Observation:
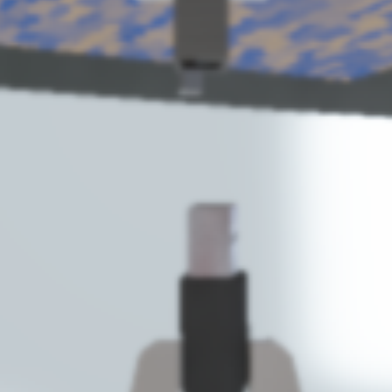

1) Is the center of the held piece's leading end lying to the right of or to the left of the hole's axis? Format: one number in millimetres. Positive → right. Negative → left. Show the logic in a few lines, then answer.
Tip at x=213, y=204, hole at x=201, y=65
Gap along the axis ≈ 25.8 mm
Pushed straight in, it lands at x=212, y=61
Its miss has a component of 11.0 px right
Scale that way ≈ 5.43 px/mm
Offset = 11.0 / 5.43 = 2.0 mm
Answer: 2.0

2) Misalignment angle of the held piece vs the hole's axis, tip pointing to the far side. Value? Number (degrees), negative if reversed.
-10
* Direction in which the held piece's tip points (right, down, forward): [-0.01, -1.00, 0.05]
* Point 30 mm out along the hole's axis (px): x=202, y=229
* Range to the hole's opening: 15.9 cm
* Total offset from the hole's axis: 3.7 mm
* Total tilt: 10°
